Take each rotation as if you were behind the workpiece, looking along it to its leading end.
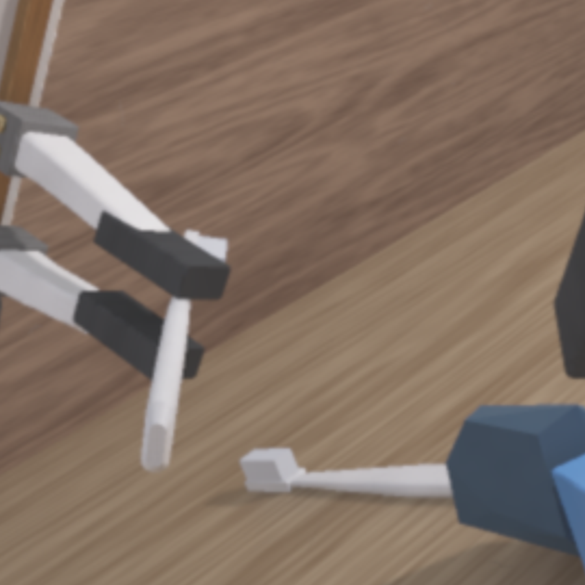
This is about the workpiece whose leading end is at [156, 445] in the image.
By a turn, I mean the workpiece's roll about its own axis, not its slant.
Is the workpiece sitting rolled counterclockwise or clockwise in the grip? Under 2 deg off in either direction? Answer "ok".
clockwise
